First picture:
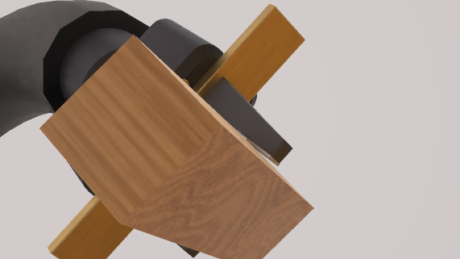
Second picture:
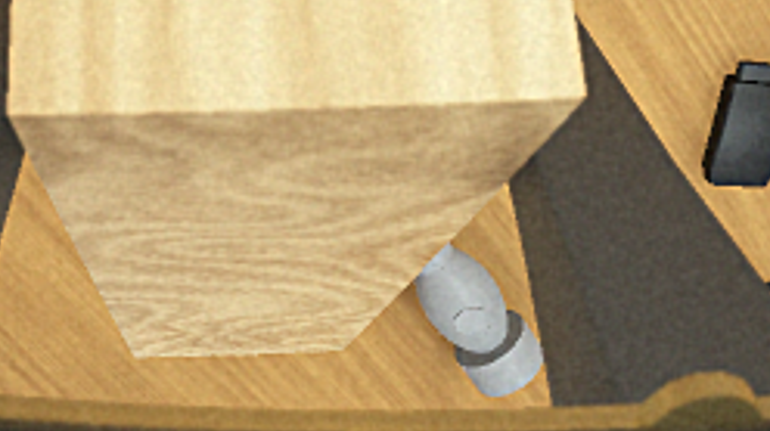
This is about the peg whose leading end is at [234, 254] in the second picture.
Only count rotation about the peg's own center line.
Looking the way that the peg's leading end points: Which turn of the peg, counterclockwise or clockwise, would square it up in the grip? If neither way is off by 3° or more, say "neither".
Clockwise
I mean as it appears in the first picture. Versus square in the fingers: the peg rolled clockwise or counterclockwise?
Clockwise
